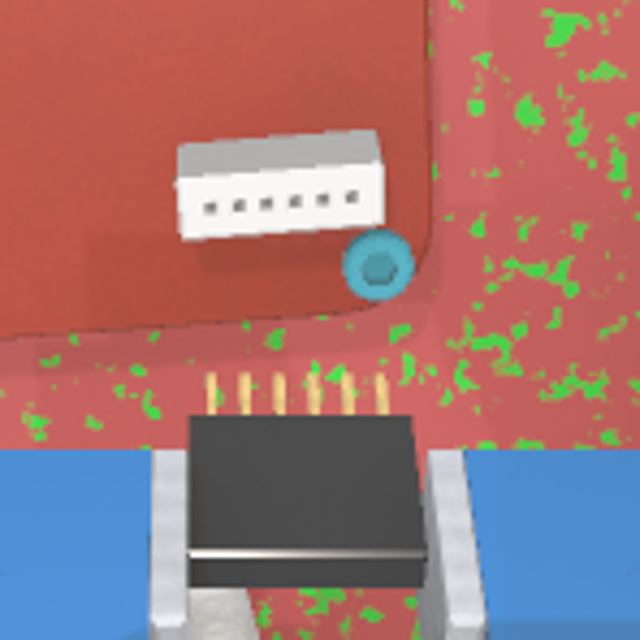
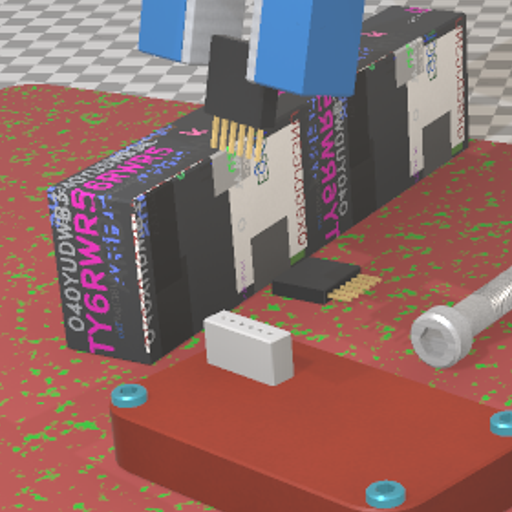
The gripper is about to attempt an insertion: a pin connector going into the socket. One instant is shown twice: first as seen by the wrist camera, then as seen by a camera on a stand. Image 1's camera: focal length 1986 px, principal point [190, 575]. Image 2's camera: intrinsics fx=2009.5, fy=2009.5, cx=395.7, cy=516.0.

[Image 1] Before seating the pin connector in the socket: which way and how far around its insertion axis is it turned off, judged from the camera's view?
clockwise 5°

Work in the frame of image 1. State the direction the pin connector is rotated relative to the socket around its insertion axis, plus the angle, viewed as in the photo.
clockwise, 5°

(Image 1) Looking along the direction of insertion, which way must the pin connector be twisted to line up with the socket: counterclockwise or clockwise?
counterclockwise

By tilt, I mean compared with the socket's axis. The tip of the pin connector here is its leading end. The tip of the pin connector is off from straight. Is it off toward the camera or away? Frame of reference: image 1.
toward

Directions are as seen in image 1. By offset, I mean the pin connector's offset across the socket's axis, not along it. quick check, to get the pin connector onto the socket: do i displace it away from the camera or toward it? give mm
toward the camera, 1 mm
